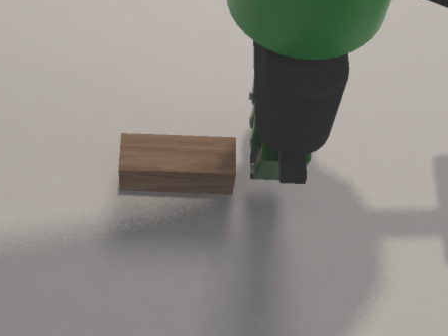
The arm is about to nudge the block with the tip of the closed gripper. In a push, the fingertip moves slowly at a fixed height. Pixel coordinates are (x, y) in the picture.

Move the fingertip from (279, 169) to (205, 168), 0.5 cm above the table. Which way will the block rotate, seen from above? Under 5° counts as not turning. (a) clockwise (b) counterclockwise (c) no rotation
c
